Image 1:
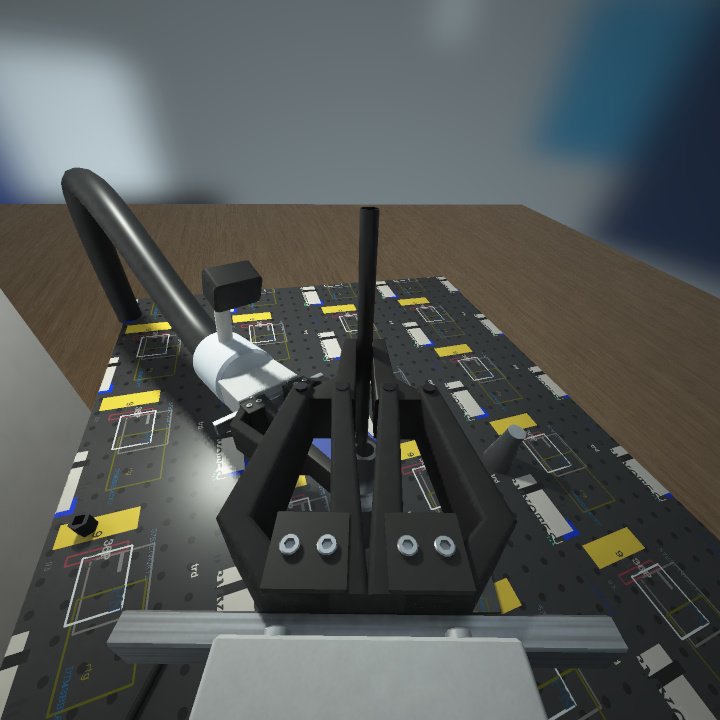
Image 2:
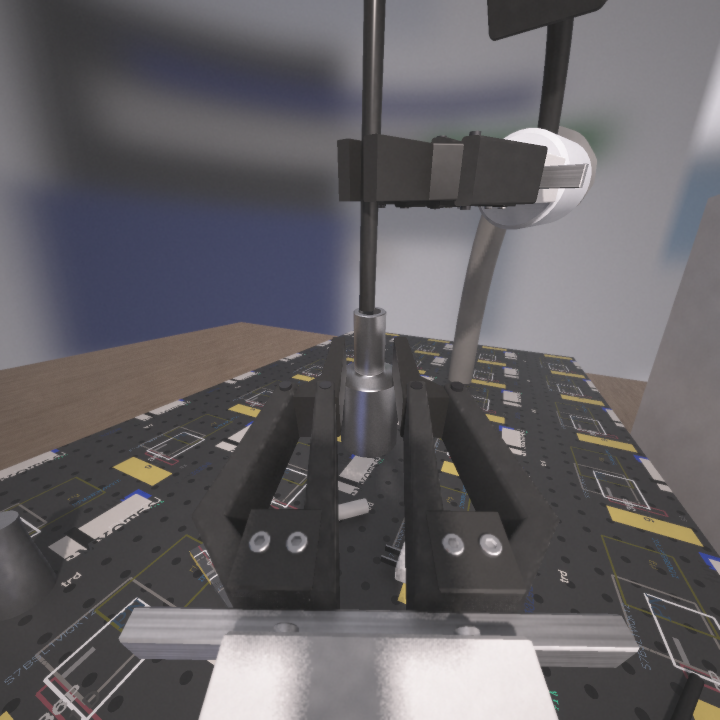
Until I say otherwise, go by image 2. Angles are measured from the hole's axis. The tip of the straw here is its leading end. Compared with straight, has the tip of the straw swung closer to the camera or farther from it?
closer
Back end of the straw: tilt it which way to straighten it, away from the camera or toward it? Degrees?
Toward the camera, 2°
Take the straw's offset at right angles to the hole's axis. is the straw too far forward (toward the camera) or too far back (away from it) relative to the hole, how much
too far forward, 4.5 mm
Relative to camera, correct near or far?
Far
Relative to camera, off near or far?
Near
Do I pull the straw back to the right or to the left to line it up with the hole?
right
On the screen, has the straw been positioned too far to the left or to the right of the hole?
It has been positioned too far to the left.
